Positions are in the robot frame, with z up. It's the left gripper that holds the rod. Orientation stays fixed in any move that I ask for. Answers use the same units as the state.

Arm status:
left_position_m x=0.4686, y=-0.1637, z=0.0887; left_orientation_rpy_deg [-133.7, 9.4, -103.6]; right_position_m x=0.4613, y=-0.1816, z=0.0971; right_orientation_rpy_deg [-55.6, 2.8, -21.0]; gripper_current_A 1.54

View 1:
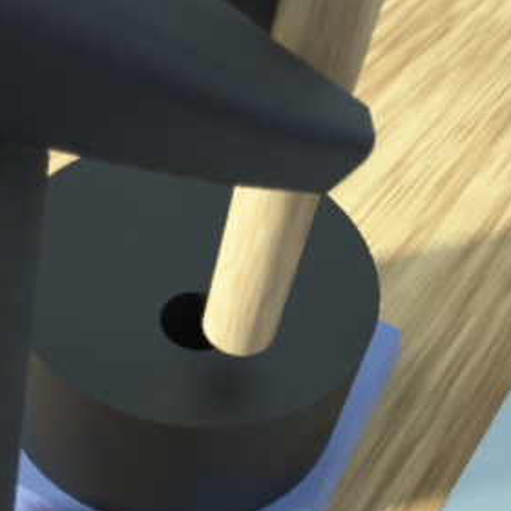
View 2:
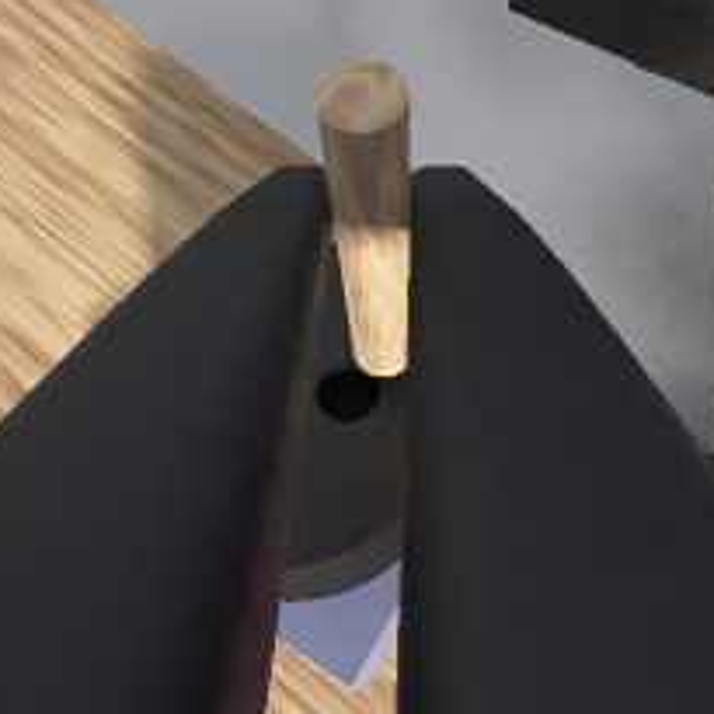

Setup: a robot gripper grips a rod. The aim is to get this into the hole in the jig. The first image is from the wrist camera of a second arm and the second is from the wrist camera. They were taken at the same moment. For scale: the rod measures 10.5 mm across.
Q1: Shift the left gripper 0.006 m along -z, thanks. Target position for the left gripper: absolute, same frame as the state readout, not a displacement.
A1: x=0.4686, y=-0.1637, z=0.0827
